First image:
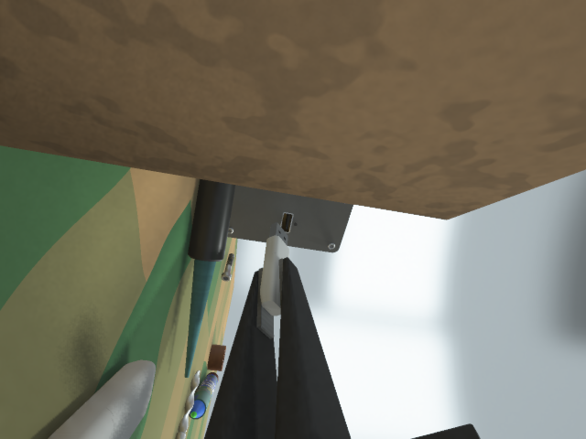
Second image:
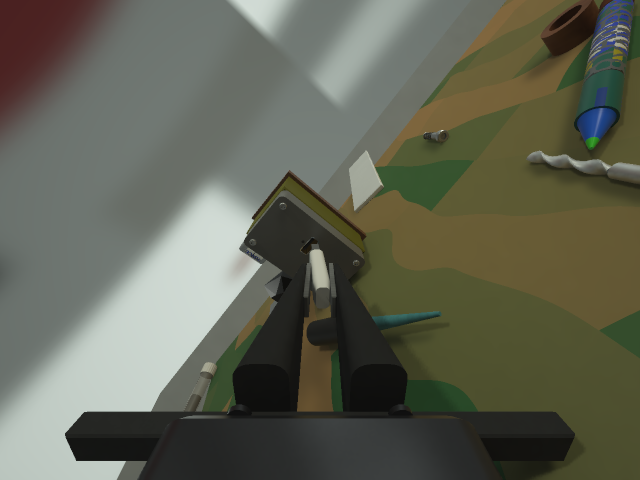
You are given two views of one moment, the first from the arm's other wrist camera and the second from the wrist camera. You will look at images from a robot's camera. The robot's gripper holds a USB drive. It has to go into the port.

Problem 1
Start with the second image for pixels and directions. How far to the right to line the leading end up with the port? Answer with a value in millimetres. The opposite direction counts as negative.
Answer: -4
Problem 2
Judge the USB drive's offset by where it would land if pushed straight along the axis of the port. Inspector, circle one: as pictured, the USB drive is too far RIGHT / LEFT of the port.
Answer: Right
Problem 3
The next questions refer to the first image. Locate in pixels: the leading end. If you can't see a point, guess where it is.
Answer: (279, 230)
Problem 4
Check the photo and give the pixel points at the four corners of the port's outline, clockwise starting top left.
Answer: (283, 213), (292, 214), (288, 232), (280, 231)
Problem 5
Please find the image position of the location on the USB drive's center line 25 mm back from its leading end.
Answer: (276, 262)
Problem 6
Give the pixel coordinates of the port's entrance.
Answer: (286, 222)
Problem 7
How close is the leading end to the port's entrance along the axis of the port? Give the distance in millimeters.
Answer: 6 mm
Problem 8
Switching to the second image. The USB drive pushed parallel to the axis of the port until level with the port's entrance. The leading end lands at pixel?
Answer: (315, 247)
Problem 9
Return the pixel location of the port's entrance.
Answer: (309, 246)
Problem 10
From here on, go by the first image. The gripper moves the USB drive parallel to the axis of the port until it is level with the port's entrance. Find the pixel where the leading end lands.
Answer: (279, 224)
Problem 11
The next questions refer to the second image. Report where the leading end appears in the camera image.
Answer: (315, 252)
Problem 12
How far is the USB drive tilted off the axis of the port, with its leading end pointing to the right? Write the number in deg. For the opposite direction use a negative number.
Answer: -4
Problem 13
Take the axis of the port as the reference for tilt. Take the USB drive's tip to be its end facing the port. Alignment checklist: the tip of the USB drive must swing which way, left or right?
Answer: right
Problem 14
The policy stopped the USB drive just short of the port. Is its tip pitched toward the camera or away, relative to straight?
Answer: Its tip is pitched away from the camera.
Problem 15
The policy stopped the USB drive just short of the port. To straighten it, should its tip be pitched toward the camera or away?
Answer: Its tip should be pitched toward the camera.
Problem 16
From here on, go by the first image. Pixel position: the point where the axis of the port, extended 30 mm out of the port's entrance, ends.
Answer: (285, 254)
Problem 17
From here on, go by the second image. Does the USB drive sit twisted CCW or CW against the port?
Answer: It sits twisted 41° CCW.
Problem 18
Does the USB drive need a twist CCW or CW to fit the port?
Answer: It needs a 41° twist CW.
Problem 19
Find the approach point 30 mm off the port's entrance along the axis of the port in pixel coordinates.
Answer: (307, 270)
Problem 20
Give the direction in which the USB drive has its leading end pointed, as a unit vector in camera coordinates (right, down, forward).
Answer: [-0.08, -0.35, 0.93]
